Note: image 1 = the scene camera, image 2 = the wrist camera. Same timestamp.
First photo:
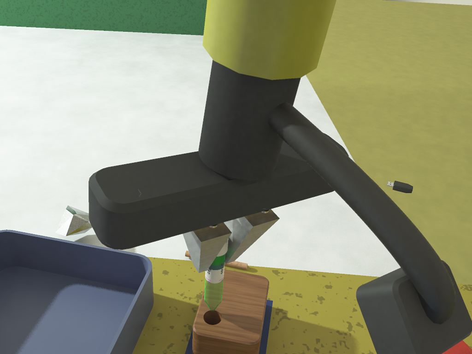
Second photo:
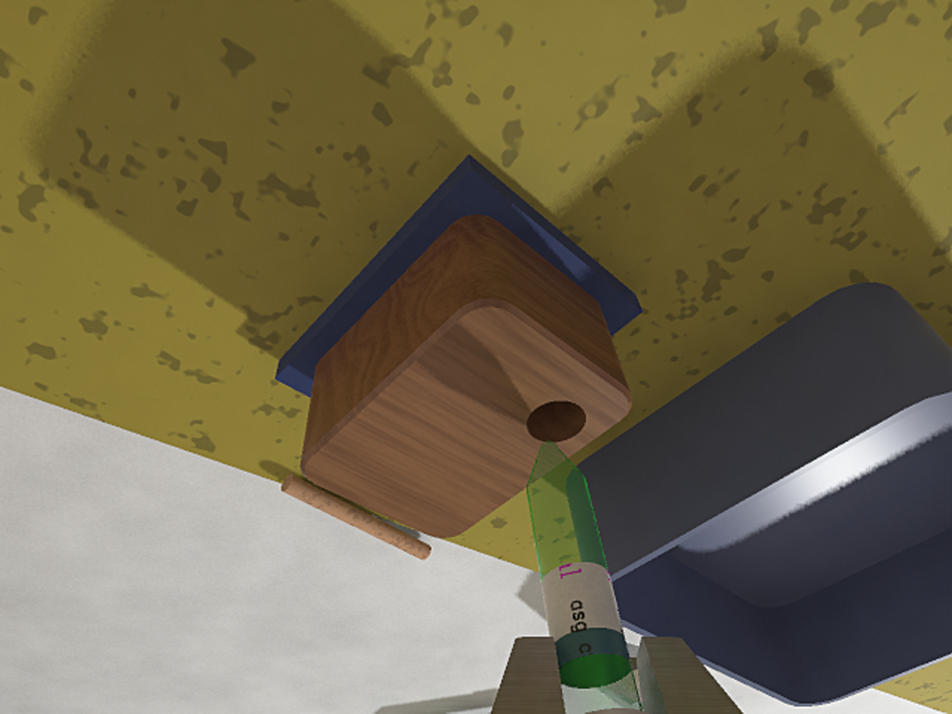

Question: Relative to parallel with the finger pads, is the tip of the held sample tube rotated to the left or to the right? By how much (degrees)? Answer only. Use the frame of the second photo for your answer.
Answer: 4° left
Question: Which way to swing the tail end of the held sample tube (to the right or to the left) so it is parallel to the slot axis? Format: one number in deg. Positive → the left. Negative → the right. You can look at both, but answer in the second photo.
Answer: 0
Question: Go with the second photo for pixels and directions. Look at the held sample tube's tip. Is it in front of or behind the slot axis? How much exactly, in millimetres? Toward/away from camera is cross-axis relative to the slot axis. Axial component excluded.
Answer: 3 mm behind
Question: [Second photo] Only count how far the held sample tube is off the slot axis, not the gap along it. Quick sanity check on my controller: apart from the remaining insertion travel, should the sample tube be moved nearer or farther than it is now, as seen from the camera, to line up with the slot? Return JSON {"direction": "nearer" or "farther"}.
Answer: {"direction": "nearer"}
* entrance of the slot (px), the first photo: (212, 317)
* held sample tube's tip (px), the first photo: (212, 309)
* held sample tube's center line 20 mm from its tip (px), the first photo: (213, 288)
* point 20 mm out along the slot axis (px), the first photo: (213, 296)
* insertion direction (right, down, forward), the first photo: [-0.07, 0.83, 0.55]
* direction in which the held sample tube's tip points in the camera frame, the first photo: [-0.07, 0.83, 0.55]
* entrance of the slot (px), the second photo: (556, 422)
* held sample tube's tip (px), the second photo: (547, 445)
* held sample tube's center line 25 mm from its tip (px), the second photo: (569, 549)
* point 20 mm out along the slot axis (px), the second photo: (573, 500)
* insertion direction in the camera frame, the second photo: [-0.07, -0.66, 0.75]
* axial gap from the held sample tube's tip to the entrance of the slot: 3 mm
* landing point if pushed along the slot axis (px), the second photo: (545, 435)
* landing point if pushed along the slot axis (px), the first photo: (212, 312)
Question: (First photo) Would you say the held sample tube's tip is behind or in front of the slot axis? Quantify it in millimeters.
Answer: 4 mm behind
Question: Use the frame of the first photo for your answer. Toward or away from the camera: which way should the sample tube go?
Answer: Toward the camera
